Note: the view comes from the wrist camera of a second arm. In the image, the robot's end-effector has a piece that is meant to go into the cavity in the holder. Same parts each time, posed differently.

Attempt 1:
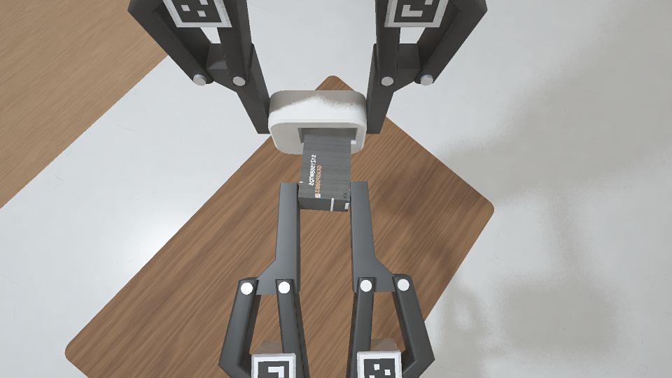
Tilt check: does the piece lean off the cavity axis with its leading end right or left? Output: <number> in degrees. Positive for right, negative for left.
2
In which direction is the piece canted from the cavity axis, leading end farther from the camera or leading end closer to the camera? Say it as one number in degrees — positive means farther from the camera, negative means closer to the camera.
13
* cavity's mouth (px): (328, 136)
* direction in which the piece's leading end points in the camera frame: [0.04, -0.85, 0.52]

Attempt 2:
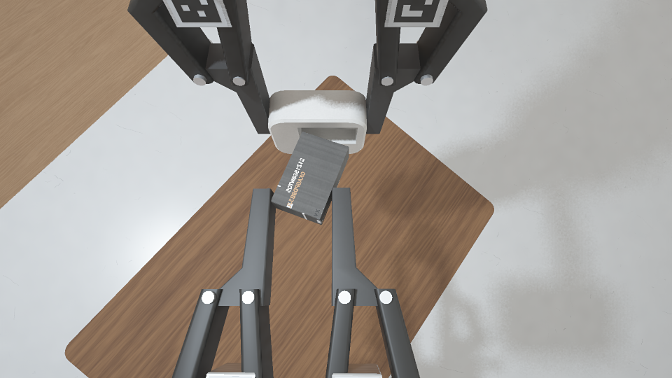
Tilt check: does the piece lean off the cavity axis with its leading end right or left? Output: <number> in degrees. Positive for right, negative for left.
21
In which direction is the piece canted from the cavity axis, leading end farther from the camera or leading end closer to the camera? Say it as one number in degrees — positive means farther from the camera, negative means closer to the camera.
-1
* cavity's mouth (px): (328, 136)
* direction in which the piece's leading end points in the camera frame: [0.36, -0.89, 0.28]

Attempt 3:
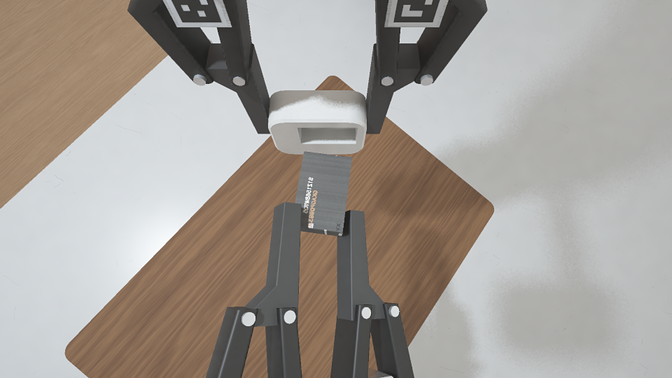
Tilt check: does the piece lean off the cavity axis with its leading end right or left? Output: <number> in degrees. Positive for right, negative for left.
8
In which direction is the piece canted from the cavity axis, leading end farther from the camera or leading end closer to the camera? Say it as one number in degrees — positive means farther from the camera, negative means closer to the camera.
-1
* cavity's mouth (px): (328, 136)
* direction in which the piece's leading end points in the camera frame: [0.13, -0.95, 0.29]

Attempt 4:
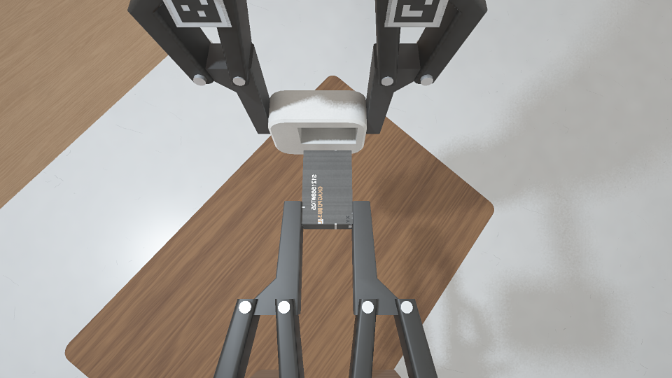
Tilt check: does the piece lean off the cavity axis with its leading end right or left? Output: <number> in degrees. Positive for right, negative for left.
0
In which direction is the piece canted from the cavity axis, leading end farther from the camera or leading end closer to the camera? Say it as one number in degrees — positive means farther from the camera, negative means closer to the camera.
0
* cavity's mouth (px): (328, 136)
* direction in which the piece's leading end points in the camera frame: [0.00, -0.95, 0.31]

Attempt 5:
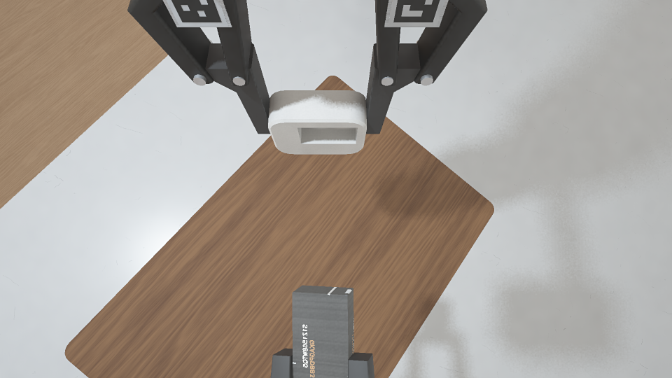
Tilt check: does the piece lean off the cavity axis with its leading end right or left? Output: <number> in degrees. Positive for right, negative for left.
-1
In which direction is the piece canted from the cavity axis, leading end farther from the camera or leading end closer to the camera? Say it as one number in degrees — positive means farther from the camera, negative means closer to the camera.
-16
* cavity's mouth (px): (328, 136)
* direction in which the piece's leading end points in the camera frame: [-0.01, -1.00, 0.04]

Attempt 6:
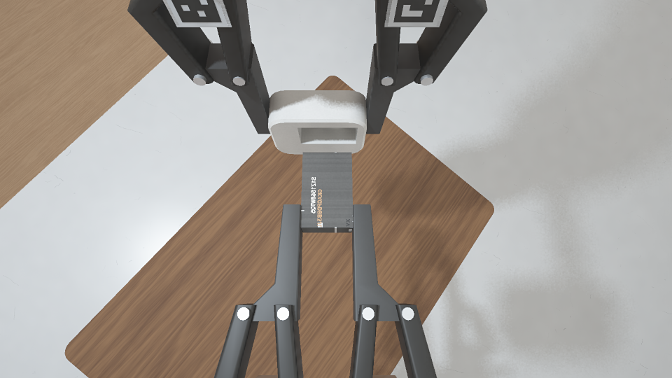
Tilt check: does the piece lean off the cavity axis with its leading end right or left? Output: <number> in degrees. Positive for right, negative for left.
0
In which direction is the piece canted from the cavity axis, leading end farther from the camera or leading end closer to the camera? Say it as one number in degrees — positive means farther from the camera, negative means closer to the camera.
0
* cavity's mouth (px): (328, 136)
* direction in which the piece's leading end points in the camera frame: [0.00, -0.95, 0.31]

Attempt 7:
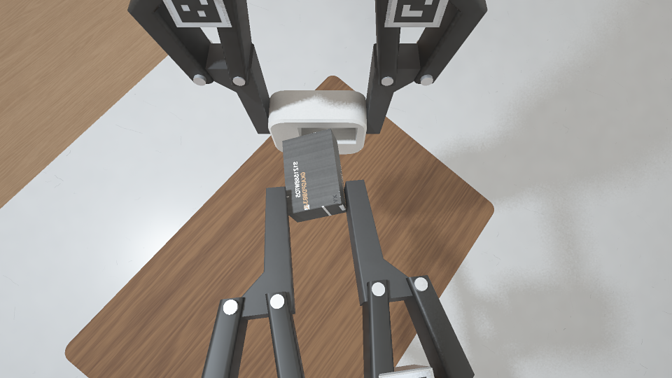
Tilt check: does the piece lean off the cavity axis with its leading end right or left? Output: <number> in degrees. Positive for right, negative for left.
-7
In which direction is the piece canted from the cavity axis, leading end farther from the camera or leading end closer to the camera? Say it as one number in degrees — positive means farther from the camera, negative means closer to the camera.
8
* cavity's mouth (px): (328, 136)
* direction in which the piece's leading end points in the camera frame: [-0.12, -0.90, 0.42]

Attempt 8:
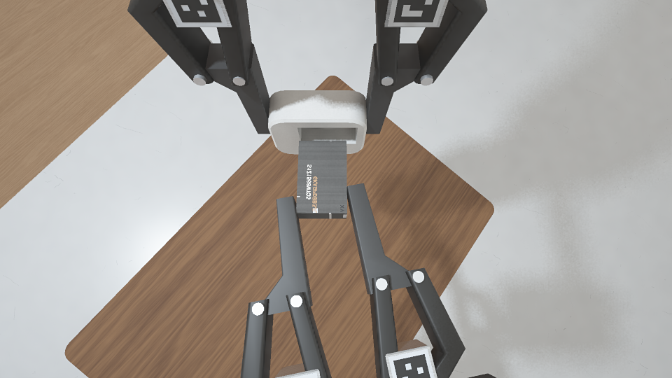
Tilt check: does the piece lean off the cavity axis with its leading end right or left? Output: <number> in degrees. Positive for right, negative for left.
0
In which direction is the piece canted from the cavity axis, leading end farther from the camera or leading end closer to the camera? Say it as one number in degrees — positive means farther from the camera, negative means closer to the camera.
0
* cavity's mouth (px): (328, 136)
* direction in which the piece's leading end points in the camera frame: [0.00, -0.95, 0.31]
